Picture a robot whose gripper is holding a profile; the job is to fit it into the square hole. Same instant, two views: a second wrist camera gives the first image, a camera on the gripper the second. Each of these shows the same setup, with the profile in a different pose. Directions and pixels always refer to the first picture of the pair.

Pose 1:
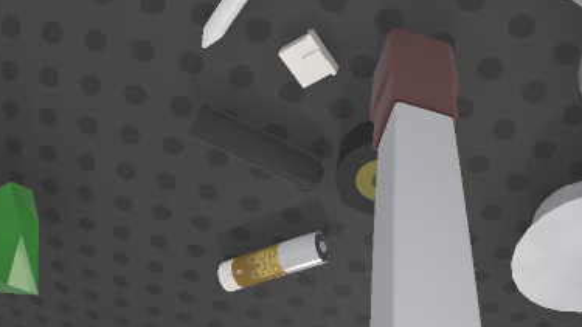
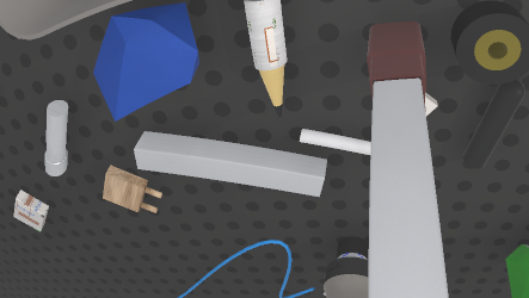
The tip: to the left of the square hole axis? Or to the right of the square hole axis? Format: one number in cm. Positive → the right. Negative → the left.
0.0
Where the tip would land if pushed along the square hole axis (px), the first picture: [414, 131]

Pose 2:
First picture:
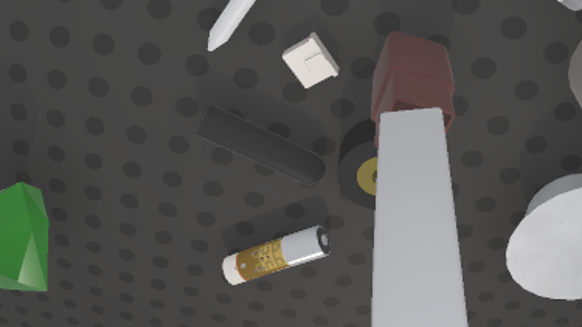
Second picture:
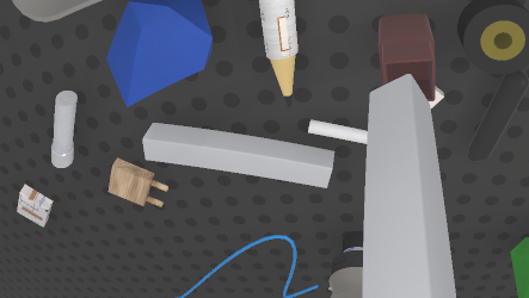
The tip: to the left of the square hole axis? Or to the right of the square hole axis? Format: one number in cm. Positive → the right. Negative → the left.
0.0
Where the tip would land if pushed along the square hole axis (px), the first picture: [412, 118]
